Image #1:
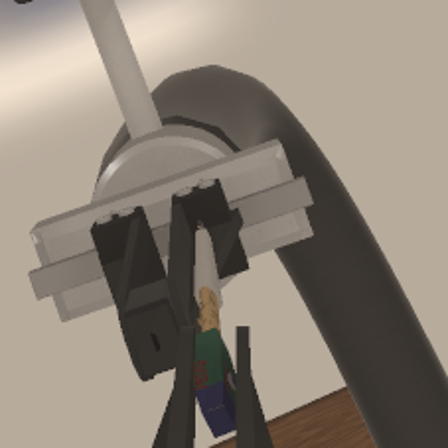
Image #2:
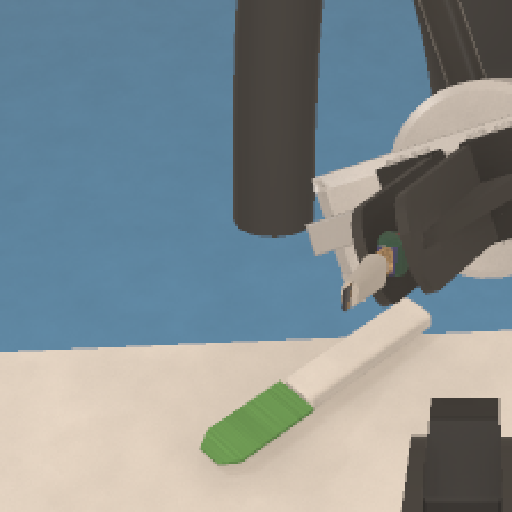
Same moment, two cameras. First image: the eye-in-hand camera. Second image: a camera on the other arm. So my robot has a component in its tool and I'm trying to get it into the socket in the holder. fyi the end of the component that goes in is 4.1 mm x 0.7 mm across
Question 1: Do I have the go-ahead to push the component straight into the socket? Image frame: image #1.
No. Swing the component's tail end 17° toward the top of the picture, pivoting on its leading end. Roll it 5° clockwise, as seen from its tail end. Shift the component 10.6 mm left and 27.4 mm toward the bottom of the picture. Then guide it straight in.
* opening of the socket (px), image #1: (155, 341)
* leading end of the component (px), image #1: (202, 225)
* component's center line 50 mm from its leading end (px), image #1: (213, 360)
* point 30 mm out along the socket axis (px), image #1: (150, 388)
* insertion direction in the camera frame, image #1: [0.00, -0.01, 1.00]
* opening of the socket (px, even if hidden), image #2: (465, 437)
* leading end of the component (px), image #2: (343, 300)
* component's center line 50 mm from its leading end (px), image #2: (390, 256)
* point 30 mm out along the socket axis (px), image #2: (468, 344)
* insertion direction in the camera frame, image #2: [-0.02, 0.30, -0.96]
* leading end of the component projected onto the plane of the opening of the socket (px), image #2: (341, 310)
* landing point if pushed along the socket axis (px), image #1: (202, 222)

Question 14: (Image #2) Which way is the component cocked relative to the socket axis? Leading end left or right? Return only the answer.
left

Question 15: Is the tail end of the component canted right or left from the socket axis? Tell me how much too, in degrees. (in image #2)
right, 6°
